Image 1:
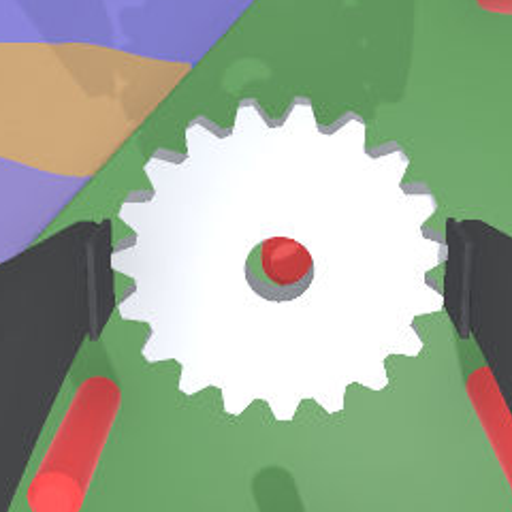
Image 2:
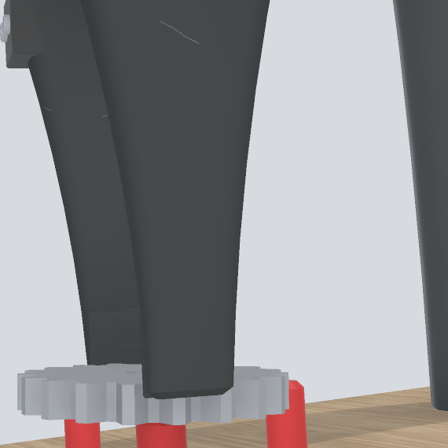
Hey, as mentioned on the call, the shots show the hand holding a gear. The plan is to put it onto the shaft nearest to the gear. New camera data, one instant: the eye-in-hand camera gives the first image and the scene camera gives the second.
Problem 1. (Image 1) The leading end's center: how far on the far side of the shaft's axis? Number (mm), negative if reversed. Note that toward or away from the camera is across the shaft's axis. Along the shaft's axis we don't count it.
-2

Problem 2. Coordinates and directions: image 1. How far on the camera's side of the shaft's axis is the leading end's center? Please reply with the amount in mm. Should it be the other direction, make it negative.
2

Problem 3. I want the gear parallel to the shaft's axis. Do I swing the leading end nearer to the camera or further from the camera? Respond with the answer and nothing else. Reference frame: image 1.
Further
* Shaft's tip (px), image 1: (290, 261)
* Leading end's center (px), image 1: (279, 254)
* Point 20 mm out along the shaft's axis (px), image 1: (292, 301)
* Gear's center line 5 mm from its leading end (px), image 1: (279, 264)
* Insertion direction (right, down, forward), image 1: [0.00, -0.21, 0.98]
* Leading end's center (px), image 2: (152, 407)
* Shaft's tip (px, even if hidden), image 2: (160, 414)
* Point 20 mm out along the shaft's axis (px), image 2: (155, 322)
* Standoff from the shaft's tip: 2 mm
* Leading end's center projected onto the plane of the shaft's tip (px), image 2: (153, 416)
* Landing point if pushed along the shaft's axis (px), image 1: (279, 251)
